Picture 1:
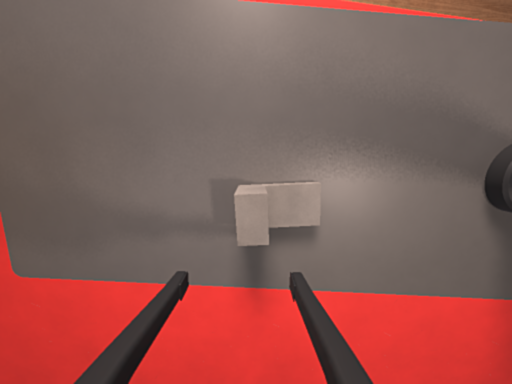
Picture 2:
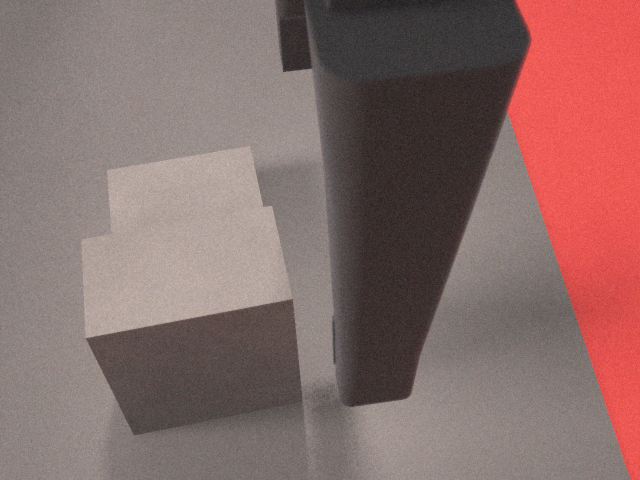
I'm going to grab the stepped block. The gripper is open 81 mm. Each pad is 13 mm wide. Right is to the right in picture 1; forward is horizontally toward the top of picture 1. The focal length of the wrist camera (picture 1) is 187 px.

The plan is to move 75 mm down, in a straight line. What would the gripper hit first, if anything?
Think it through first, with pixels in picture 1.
Path of the gripper's tip: (239, 279) to (244, 238)
Height above the table: 90 mm to 15 mm
Nothing is in the way.
Answer: Nothing
